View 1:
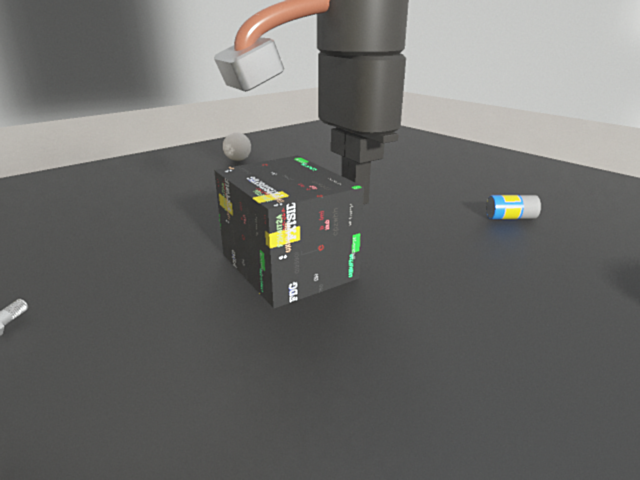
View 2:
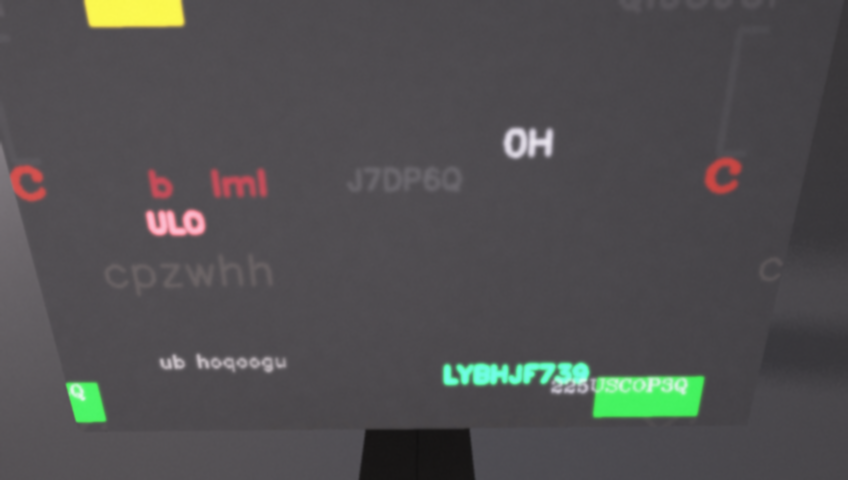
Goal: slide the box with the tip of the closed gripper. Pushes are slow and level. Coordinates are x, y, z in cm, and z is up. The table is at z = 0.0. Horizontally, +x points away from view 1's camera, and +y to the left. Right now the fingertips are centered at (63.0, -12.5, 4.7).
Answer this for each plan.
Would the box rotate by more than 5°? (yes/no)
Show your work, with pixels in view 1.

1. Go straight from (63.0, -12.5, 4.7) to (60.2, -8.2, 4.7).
Center of mass: (286, 224)
Path: (354, 201) to (307, 213)
The line of the push goes through the center of mass.
That leaves almost no lever to turn it.
Answer: no
